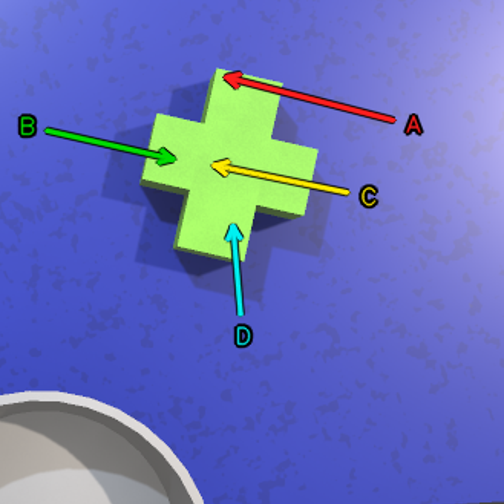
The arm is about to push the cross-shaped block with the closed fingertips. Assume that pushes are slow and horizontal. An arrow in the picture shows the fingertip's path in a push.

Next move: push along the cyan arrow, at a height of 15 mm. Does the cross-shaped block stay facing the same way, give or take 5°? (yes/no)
yes
